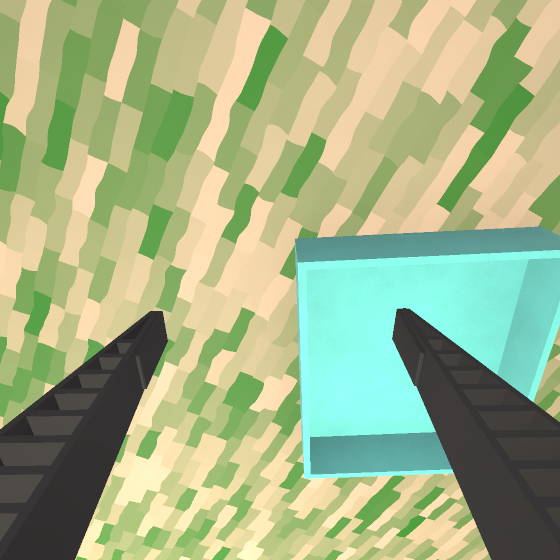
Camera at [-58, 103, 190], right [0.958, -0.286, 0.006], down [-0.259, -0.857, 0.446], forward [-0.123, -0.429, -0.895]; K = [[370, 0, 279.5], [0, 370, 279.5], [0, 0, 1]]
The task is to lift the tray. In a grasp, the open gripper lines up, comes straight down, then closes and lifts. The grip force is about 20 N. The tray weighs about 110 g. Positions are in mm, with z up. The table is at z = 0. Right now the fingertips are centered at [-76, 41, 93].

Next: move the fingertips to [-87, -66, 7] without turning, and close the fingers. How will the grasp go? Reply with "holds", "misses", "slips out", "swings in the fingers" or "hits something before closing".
holds
